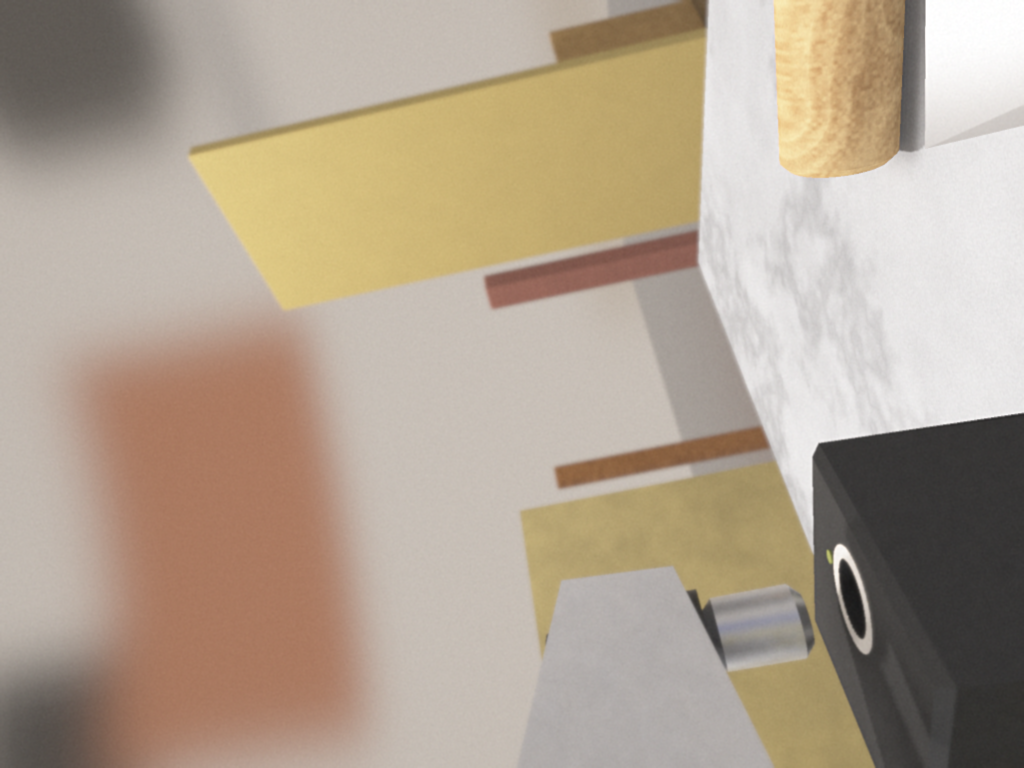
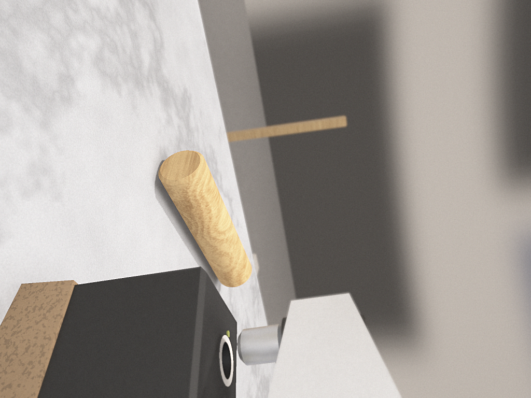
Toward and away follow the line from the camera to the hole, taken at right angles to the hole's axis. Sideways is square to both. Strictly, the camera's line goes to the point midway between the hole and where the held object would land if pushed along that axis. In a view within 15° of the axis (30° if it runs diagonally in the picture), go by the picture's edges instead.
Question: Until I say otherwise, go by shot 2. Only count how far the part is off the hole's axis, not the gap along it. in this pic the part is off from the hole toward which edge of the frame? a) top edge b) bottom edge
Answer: a
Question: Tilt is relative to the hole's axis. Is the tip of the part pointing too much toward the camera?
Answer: No
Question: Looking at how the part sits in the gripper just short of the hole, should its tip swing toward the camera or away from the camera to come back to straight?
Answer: Its tip should swing 4° toward the camera.
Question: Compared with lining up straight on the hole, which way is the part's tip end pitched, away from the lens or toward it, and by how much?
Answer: Away from the lens, 4°
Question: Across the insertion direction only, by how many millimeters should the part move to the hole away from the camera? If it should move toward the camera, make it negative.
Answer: +3.7 mm
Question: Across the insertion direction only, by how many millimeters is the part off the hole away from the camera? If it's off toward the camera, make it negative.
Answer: -3.7 mm
